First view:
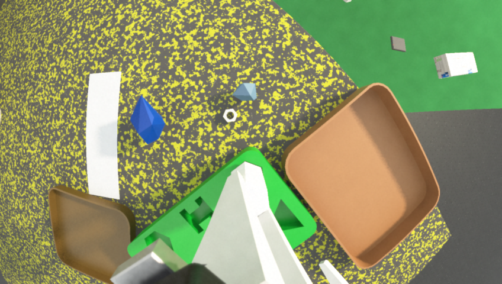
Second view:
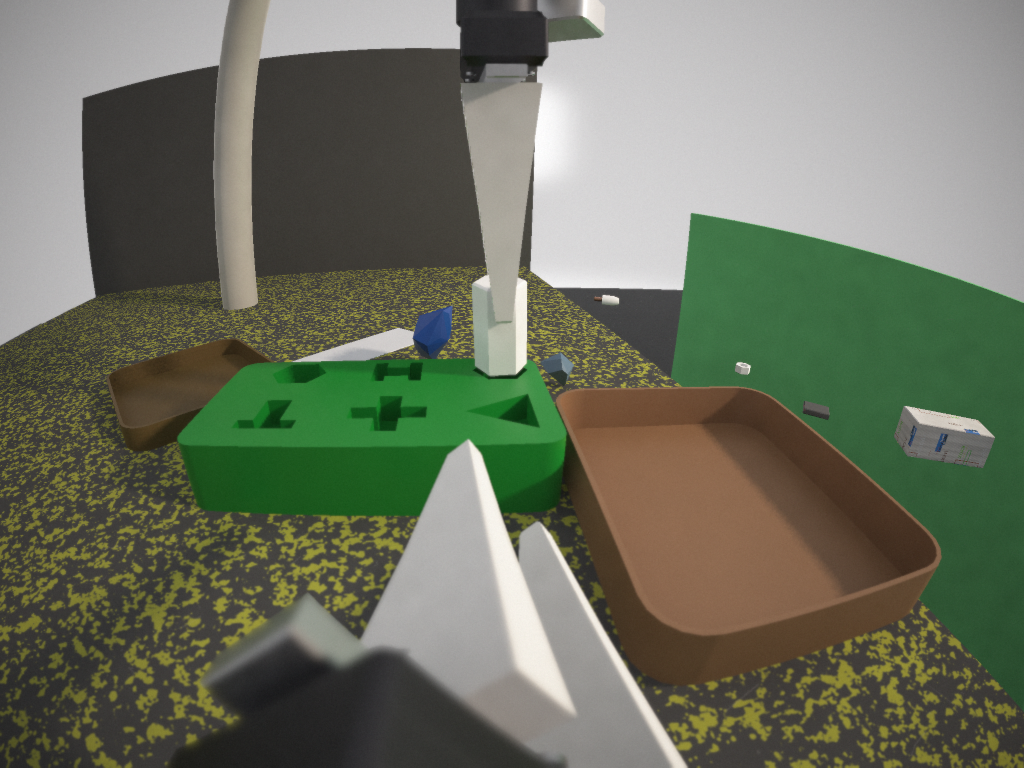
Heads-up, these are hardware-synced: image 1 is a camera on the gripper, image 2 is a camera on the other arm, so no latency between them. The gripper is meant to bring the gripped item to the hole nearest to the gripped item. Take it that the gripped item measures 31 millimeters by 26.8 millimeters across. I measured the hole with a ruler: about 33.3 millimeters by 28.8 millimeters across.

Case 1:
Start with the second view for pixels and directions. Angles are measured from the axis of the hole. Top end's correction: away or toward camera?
away

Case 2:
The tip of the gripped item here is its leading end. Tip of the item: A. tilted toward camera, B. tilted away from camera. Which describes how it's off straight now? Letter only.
B

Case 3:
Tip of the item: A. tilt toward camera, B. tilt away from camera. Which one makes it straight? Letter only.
A

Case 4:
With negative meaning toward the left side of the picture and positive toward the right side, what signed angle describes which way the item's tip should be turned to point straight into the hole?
-2°

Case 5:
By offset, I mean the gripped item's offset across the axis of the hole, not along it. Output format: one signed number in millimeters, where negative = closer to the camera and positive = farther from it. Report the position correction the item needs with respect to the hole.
-1.5

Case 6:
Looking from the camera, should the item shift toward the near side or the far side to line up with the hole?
Near side

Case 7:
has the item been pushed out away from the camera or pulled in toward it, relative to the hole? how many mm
pushed out away from the camera, 1.5 mm
